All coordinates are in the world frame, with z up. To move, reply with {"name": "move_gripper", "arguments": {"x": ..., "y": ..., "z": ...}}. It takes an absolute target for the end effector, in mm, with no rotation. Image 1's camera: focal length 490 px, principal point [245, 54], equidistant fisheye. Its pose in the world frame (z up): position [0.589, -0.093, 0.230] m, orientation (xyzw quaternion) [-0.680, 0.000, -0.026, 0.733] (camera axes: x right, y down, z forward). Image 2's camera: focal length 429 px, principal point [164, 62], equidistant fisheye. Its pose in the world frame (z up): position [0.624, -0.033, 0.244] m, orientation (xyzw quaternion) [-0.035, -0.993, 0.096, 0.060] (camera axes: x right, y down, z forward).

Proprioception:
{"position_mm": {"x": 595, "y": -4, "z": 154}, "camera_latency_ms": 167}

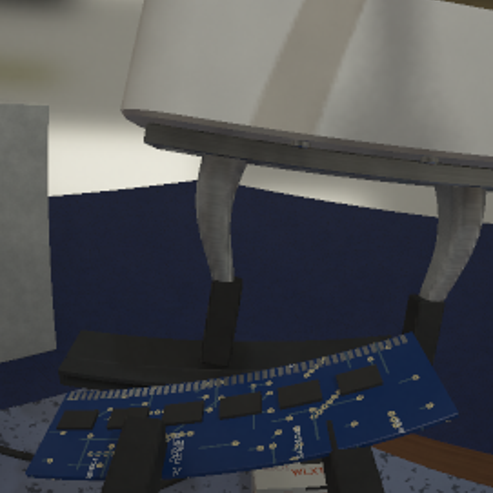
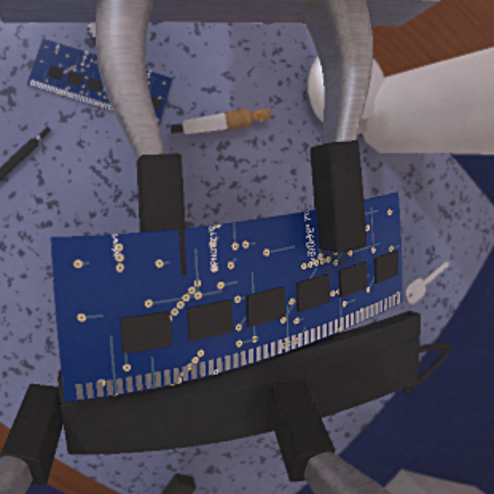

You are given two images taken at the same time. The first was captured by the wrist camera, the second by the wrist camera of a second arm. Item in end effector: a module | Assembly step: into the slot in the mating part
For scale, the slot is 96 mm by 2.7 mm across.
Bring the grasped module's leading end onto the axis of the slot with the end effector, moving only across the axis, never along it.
{"name": "move_gripper", "arguments": {"x": 595, "y": -3, "z": 145}}
